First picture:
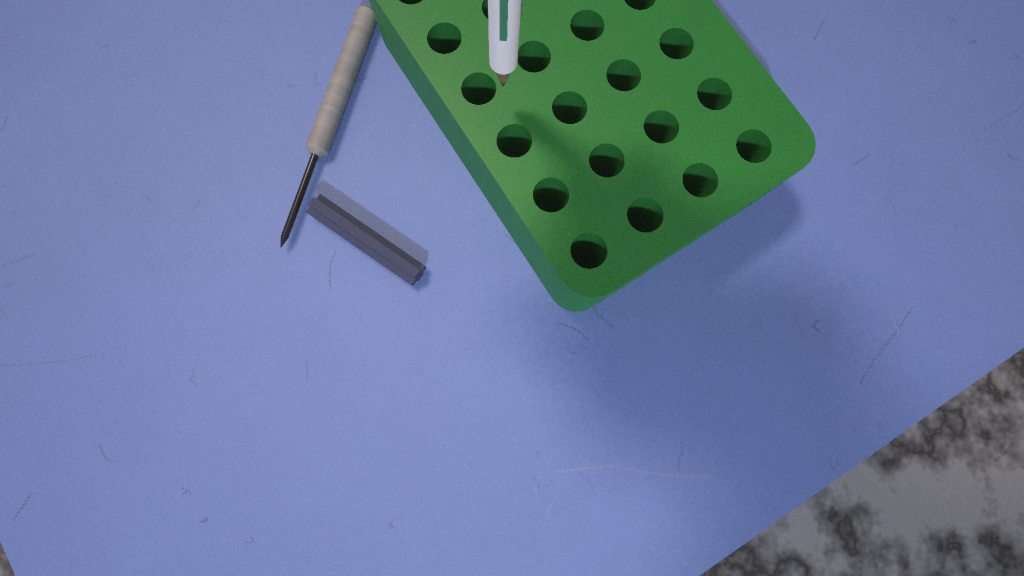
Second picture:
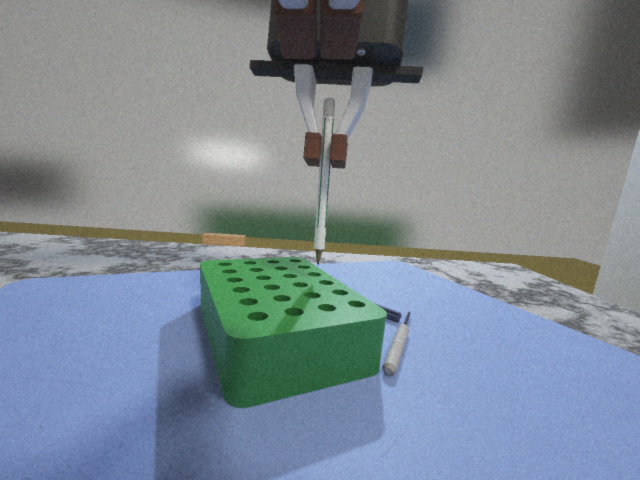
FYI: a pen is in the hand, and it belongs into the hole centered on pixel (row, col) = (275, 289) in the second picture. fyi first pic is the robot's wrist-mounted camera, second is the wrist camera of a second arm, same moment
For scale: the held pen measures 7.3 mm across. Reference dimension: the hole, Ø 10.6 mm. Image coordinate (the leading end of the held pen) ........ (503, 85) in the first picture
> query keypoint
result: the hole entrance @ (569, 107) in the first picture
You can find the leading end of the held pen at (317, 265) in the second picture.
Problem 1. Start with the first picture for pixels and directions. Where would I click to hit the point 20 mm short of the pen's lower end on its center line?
(503, 44)
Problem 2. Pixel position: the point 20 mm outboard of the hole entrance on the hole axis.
(578, 71)
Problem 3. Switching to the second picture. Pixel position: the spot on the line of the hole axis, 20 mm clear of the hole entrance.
(291, 249)
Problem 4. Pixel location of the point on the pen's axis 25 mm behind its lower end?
(320, 230)
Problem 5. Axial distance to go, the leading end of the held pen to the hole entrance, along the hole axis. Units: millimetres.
10.6 mm
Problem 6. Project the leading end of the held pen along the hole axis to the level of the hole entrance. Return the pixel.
(316, 279)
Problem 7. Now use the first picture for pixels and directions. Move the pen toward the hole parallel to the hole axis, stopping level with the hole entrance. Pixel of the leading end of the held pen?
(502, 103)
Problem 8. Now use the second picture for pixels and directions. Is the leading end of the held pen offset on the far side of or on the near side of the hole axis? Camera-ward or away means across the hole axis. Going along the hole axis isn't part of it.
near side
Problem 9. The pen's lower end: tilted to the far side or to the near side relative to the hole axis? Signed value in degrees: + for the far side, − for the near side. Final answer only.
-1
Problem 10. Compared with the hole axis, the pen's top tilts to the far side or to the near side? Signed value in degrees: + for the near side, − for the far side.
-1
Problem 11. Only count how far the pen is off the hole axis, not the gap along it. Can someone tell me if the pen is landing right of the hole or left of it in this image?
It's landing right of it.
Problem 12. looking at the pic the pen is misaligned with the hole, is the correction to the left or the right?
to the left
